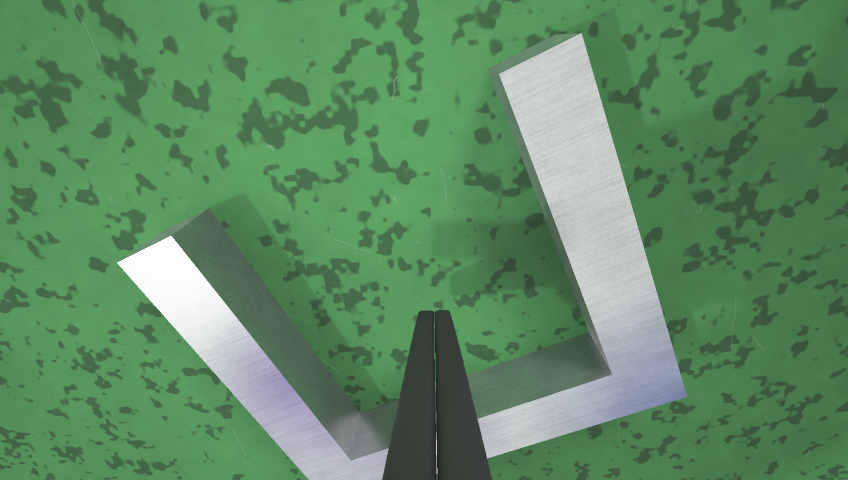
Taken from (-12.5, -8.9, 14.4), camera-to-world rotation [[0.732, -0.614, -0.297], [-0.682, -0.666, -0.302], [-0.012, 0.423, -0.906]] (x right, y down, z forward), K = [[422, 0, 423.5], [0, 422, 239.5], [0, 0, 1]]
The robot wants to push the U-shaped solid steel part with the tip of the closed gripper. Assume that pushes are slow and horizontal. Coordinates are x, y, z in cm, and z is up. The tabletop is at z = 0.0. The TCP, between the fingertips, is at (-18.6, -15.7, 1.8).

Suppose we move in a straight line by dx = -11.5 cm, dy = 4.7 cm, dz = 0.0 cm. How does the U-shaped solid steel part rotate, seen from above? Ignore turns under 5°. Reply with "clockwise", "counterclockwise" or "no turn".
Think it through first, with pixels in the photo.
The push goes from (434, 320) to (149, 407).
In the photo, it goes mostly left.
The center of mass is at (441, 345). Projected to the push's height, it's at (441, 355).
The push's line passes above the center of mass.
Pushing left, above the center of mass, turns it counterclockwise.
Answer: counterclockwise
